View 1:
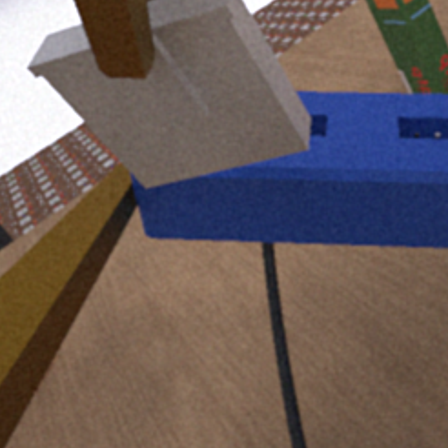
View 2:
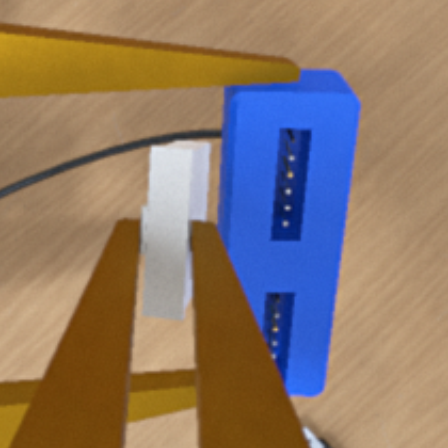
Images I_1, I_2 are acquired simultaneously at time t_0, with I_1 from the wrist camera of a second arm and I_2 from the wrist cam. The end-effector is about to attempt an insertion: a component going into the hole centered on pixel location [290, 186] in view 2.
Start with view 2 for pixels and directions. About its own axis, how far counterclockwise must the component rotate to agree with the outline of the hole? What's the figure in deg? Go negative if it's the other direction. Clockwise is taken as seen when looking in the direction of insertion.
0

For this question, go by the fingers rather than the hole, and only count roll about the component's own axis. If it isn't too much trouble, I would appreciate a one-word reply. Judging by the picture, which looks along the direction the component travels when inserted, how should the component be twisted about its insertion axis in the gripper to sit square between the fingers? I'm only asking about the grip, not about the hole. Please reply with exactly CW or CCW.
CCW

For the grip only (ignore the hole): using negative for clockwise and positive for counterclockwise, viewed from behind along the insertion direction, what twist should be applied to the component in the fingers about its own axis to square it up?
2°

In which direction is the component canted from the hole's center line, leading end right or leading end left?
right

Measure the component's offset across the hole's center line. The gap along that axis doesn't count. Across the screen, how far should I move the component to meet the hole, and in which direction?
22.1 mm to the right

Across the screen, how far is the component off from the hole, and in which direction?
22.1 mm to the left

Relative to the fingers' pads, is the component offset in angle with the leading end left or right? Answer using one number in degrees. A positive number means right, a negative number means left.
10

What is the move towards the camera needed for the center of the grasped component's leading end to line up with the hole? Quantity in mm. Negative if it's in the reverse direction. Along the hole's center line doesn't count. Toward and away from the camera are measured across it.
-5.0

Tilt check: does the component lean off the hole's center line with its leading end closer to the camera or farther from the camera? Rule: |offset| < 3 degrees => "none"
farther

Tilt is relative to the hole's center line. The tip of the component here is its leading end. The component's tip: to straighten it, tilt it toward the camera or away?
Toward, by 22°.

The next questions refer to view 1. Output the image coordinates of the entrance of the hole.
(256, 123)

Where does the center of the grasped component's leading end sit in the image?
(228, 154)

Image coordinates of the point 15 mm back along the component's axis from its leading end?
(180, 90)

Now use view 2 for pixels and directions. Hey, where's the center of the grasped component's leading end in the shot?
(191, 207)

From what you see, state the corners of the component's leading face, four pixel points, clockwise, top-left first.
(179, 140), (210, 142), (203, 274), (171, 271)

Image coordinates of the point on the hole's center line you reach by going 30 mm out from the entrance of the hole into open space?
(315, 262)

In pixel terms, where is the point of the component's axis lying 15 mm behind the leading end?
(179, 219)

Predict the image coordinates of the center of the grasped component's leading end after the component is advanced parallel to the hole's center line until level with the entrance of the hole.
(189, 184)

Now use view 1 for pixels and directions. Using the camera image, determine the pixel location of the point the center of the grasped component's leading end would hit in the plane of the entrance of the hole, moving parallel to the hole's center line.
(234, 203)

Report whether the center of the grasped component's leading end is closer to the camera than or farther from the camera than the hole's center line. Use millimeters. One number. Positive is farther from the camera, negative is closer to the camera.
-22.0

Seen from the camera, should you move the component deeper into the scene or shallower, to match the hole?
Deeper
